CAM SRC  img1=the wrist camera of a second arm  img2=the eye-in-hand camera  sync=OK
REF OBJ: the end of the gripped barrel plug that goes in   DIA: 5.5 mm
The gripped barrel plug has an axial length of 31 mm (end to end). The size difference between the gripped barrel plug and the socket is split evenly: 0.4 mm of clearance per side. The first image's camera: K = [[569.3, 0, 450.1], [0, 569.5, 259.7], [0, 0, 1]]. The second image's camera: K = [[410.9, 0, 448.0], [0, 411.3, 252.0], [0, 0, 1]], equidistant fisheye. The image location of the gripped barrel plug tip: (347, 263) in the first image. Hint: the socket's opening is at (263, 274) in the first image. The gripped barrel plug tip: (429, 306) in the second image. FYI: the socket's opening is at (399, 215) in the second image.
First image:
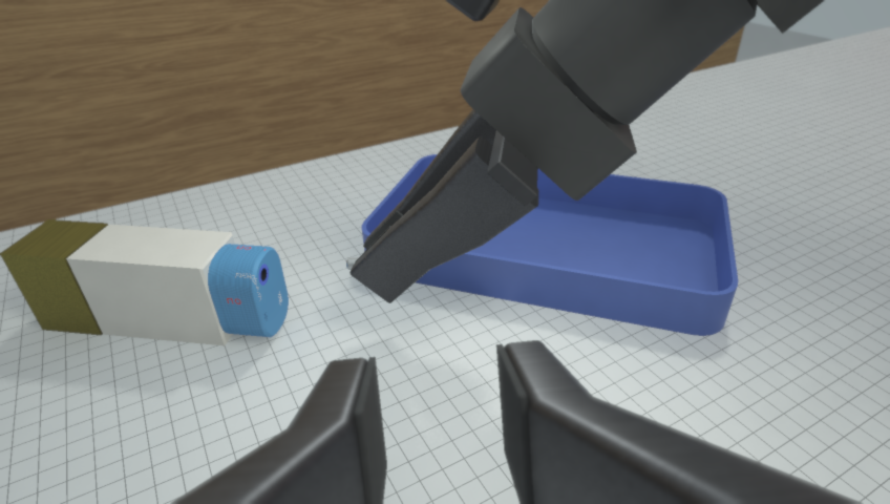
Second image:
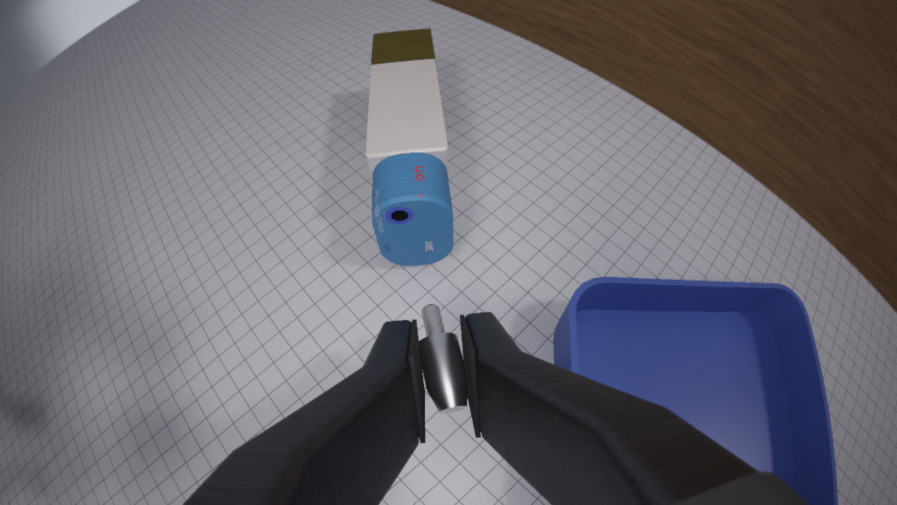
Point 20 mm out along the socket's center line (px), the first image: (305, 277)
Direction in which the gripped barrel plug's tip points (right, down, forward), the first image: [-1.00, 0.00, 0.04]
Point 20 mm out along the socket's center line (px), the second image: (401, 264)
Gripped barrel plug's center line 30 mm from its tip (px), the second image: (452, 405)
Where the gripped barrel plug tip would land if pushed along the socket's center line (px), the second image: (421, 207)
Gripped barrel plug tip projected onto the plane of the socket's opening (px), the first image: (269, 258)
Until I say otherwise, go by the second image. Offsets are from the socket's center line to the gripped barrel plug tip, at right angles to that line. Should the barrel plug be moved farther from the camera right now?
Yes
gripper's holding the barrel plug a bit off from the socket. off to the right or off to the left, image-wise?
to the right
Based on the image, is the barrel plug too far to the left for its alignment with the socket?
No
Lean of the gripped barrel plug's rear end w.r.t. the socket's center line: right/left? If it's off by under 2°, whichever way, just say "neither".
Right
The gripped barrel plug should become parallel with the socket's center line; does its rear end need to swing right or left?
Left
